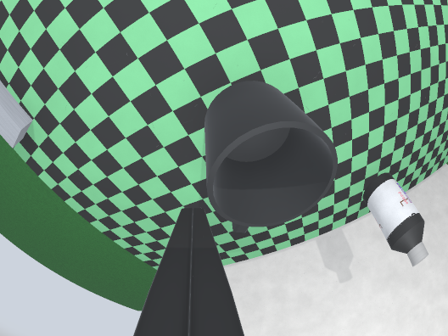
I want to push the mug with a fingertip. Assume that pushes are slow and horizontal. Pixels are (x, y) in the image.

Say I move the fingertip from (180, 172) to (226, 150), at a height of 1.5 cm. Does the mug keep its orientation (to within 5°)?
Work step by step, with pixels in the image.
In the image, it goes mostly right.
The center of mass is at (256, 150). Projected to the push's height, it's at (252, 139).
The push's line passes through the center of mass.
Pushing right, through the center of mass, slides it with almost no turn.
Answer: Yes
